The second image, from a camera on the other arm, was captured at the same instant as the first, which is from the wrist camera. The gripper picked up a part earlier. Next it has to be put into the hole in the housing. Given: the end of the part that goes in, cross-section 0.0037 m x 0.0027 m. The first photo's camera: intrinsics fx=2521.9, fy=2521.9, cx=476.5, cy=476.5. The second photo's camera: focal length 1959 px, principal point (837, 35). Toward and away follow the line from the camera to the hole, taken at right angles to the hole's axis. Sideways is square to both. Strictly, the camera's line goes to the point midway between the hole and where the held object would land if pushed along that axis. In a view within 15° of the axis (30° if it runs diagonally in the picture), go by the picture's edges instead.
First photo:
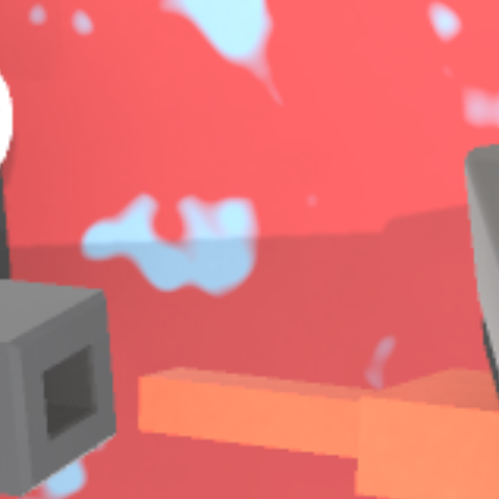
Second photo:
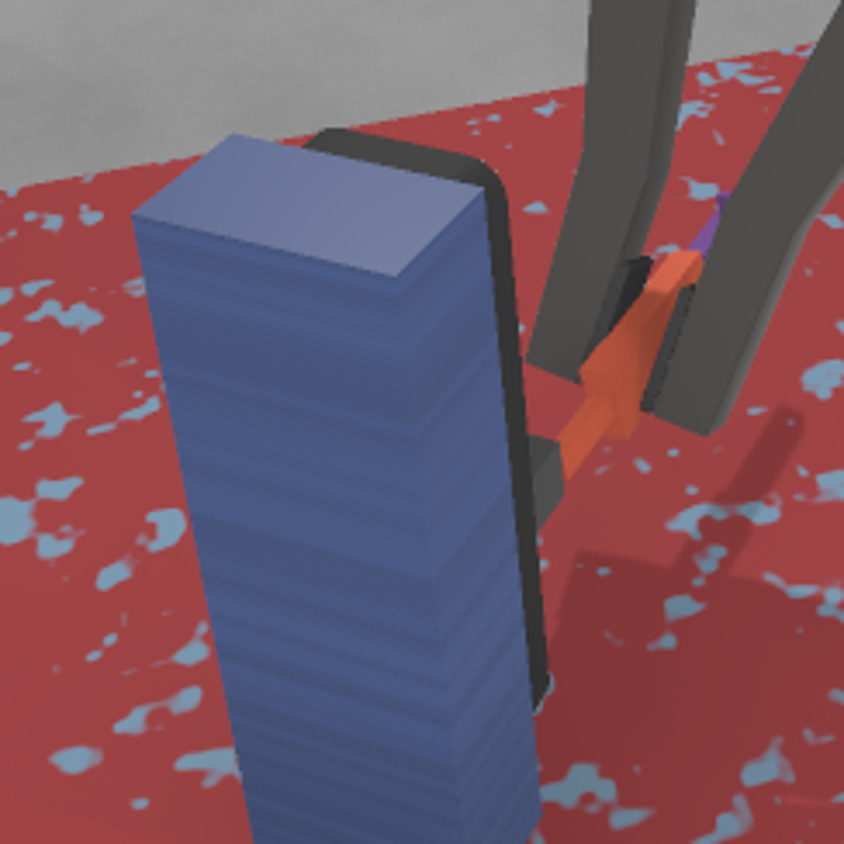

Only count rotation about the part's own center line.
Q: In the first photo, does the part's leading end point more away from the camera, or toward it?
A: away
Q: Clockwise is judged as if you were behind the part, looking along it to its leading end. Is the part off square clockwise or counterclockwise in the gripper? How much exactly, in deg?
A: 22.3° clockwise
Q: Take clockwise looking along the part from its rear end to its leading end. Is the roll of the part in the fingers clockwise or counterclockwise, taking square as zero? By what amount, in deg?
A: 22.3° clockwise
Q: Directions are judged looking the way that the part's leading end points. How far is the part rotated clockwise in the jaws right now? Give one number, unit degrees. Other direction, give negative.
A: +22.3
